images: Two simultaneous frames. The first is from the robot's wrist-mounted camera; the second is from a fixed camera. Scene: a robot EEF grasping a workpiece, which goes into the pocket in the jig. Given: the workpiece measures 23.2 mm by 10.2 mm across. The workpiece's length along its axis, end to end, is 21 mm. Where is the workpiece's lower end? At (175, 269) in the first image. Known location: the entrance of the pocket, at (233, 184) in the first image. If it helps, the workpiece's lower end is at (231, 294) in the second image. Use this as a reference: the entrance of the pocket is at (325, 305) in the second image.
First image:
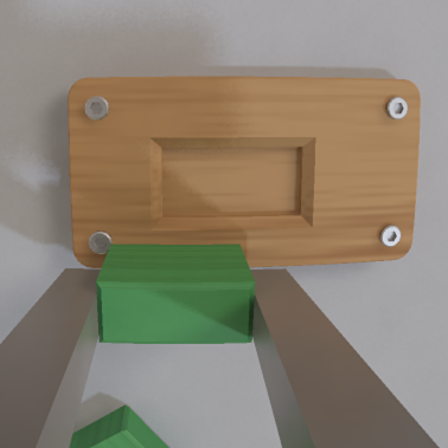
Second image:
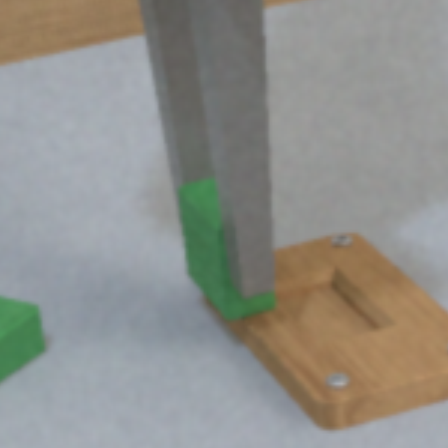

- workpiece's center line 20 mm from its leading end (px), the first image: (175, 315)
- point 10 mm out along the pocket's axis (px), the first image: (240, 195)
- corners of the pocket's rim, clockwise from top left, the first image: (161, 148), (304, 147), (302, 217), (161, 219)
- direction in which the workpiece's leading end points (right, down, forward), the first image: [-0.01, -0.10, 0.99]
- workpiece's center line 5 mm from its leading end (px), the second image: (229, 271)
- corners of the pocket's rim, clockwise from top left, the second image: (270, 287), (330, 272), (383, 323), (320, 339)
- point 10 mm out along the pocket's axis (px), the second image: (321, 258)
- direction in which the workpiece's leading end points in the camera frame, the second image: [0.06, 0.91, 0.42]
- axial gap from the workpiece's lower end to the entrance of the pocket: 2 mm
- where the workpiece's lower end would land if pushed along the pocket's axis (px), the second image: (232, 303)
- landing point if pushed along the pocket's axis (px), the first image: (175, 266)
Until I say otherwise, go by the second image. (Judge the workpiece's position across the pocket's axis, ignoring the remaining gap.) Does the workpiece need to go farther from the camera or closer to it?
Closer to the camera, by 5 mm.
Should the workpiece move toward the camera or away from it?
toward
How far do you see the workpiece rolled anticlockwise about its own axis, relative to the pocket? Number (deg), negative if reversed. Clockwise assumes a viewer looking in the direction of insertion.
0
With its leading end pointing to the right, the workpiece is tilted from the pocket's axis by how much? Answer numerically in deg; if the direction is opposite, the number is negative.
0
